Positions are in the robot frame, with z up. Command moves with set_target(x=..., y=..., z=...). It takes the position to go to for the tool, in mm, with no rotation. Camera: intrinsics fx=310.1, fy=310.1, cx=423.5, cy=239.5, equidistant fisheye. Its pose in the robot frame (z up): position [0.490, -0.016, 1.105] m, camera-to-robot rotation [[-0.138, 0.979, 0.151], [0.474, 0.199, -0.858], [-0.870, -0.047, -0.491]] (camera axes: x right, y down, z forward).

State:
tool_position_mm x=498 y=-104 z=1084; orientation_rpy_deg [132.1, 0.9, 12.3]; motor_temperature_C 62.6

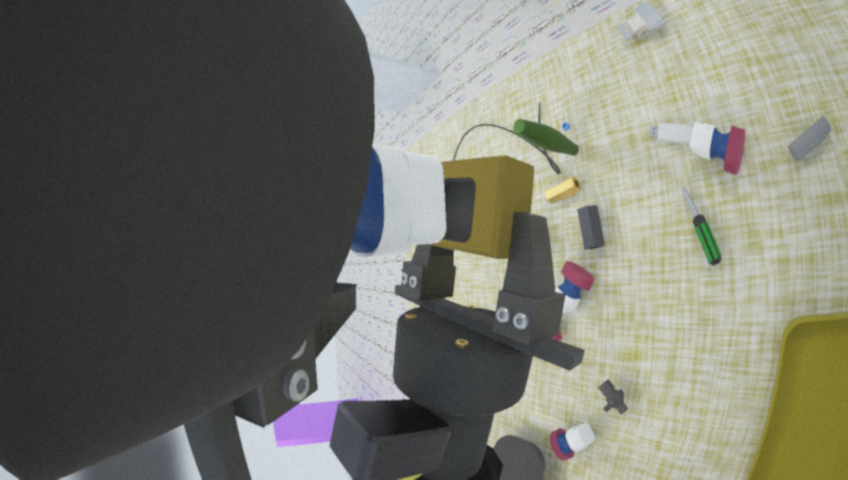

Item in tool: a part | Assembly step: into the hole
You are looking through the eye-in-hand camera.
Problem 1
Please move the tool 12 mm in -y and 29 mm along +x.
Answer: set_target(x=527, y=-116, z=1084)
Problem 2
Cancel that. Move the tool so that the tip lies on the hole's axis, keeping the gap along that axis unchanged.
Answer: set_target(x=499, y=-119, z=1086)
